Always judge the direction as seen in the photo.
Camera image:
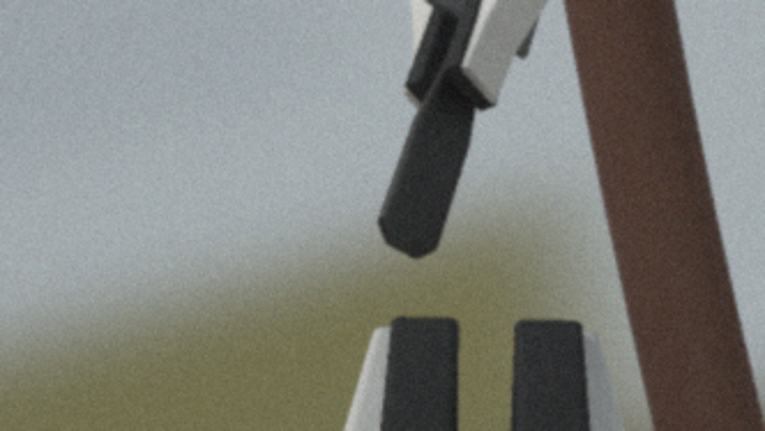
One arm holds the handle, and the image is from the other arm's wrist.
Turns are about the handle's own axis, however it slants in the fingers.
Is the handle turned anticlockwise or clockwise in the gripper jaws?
anticlockwise
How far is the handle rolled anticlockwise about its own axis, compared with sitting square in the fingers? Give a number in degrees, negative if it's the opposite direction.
22
